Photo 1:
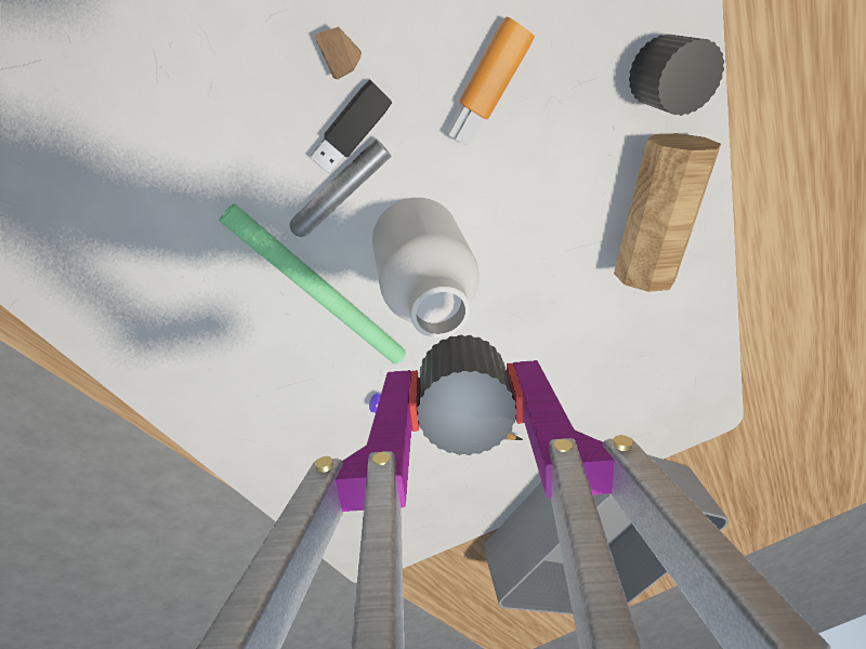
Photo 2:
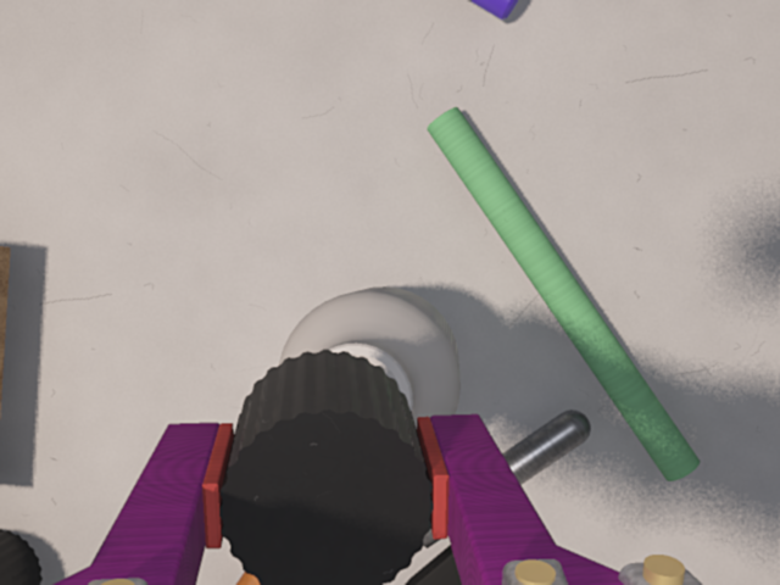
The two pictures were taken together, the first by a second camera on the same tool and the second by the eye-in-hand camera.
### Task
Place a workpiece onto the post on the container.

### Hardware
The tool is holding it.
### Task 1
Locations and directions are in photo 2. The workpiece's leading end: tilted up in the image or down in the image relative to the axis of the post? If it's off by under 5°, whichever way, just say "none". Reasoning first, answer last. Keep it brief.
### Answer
Leading end at (326, 433)
20 mm back along its center line: (327, 486)
If it were straight, that would be at (306, 459)
The difference has a component of 27.7 px down in the image
At about 6.29 px/mm, that's 27.7 / 6.29 = 4.4 mm
Its rear end leans asin(4.4 / 20) = 13° that way, so its leading end points up in the image
Answer: up
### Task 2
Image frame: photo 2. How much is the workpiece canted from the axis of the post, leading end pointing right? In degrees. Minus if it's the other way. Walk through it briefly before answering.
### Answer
Leading end at (326, 433)
20 mm back along its center line: (327, 486)
If it were straight, that would be at (306, 459)
The difference has a component of 19.7 px right
At about 6.28 px/mm, that's 19.7 / 6.28 = 3.1 mm
Its rear end leans asin(3.1 / 20) = 9° that way, so its leading end points left
Answer: -9
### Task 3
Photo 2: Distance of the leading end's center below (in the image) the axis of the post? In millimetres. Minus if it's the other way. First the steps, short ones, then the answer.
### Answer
Leading end at (326, 433), post at (354, 401)
Gap along the axis ≈ 39.9 mm
Pushed straight on, it lands at (352, 397)
Its miss has a component of 3.7 px up in the image
Scale that way ≈ 4.32 px/mm
Offset = 3.7 / 4.32 = 0.9 mm
Answer: -0.9
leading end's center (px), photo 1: (462, 373)
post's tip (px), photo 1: (441, 313)
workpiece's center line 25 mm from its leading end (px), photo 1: (466, 410)
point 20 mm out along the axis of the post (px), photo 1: (450, 340)
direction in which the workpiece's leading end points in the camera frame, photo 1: [0.00, -0.39, 0.92]
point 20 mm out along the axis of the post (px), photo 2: (343, 417)
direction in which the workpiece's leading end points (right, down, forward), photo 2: [-0.08, -0.25, 0.96]
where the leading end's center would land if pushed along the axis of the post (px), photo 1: (442, 315)
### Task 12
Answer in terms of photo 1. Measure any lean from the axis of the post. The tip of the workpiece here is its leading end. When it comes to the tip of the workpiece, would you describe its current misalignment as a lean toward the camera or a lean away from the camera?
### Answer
Away
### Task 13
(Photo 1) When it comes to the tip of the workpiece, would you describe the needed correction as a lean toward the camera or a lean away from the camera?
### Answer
Toward
